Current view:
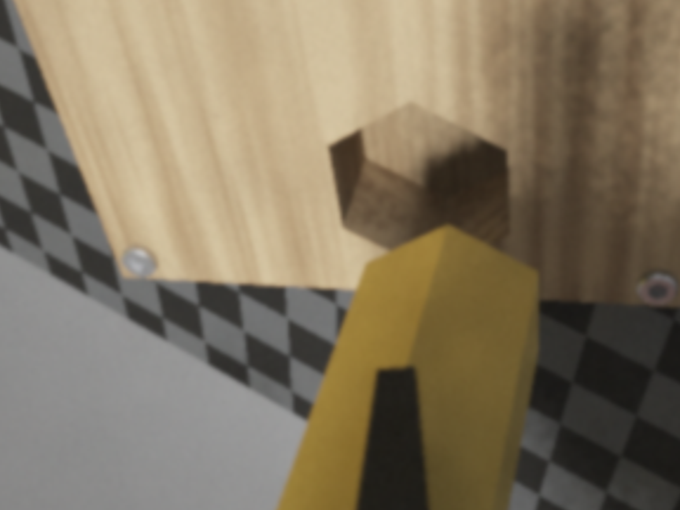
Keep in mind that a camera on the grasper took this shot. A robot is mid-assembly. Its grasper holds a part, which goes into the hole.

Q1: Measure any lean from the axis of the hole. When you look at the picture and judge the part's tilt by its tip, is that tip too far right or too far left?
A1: The tip is too far right.
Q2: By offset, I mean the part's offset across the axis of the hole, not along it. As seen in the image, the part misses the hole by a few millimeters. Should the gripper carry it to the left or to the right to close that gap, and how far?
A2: To the left, 9.3 mm
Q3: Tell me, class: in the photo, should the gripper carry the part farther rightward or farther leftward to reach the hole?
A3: It should carry it farther leftward.
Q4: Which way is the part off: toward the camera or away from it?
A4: Away from the camera, 4.8 mm.
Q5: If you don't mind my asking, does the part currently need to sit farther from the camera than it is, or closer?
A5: closer
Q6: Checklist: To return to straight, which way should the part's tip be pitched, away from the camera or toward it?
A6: The tip should be pitched 4° toward the camera.
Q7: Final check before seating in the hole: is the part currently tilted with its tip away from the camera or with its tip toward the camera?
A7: It is tilted with its tip 4° away from the camera.
